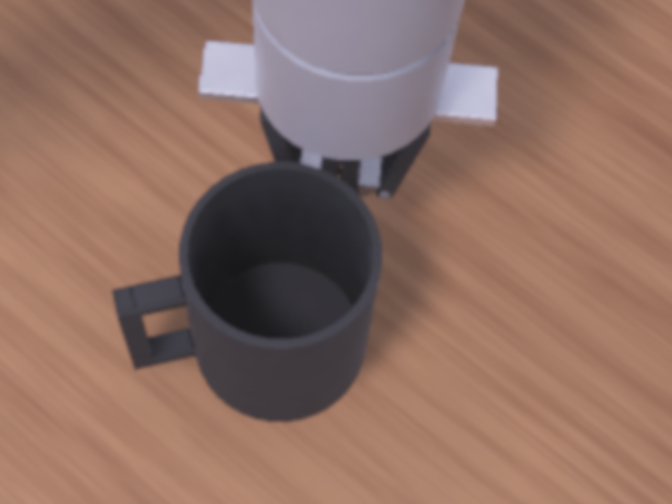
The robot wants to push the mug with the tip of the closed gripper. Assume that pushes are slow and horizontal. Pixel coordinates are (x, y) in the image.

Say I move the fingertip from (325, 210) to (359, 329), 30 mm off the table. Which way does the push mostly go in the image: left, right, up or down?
down

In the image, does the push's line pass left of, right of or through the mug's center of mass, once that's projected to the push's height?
Right of it

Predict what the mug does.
It slides, and turns clockwise by about 35° (seen from above).
